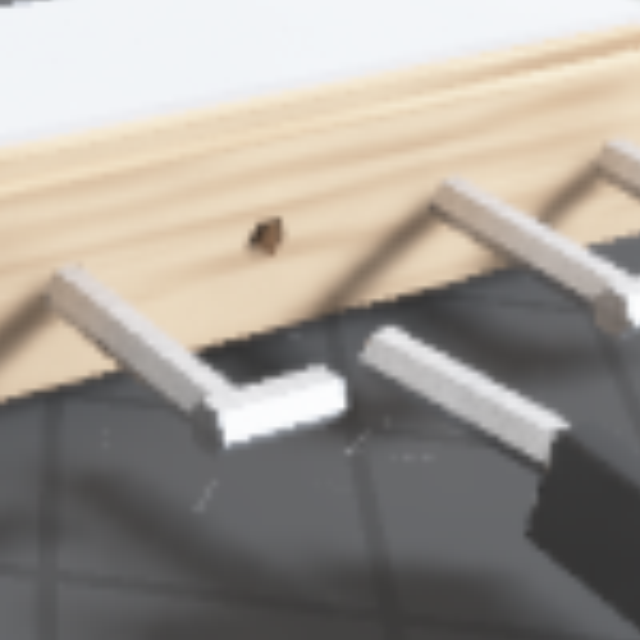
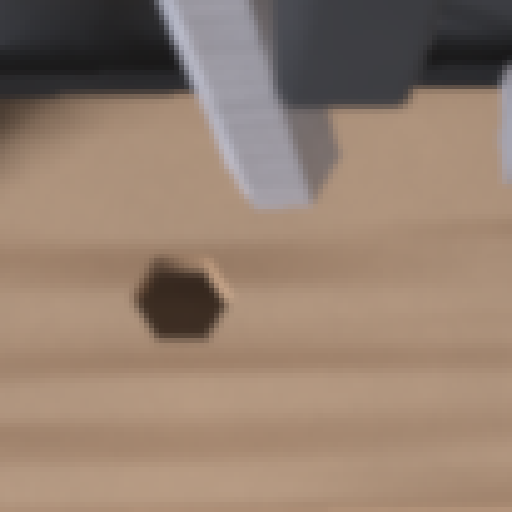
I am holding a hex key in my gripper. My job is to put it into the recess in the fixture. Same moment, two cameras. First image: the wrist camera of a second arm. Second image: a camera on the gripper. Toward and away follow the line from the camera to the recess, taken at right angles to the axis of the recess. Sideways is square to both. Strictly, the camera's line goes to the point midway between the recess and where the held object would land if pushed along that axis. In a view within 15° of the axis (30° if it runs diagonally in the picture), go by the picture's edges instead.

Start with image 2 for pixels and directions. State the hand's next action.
Tilt the hex key's back end 9° right, pivoting on its tip. Shift the hex key 7 mm left. Then push it straight in.
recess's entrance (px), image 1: (265, 239)
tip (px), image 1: (375, 349)
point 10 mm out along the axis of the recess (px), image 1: (306, 267)
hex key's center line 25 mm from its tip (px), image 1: (516, 428)
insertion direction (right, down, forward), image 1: [-0.47, -0.45, 0.76]
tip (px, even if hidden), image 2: (283, 161)
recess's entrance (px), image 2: (181, 298)
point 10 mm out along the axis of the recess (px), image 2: (181, 262)
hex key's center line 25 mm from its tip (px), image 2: (239, 28)
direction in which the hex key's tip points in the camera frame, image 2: [0.20, 0.15, 0.97]
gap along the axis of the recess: 34 mm
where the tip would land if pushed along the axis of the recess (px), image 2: (268, 297)
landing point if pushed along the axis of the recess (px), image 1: (230, 247)
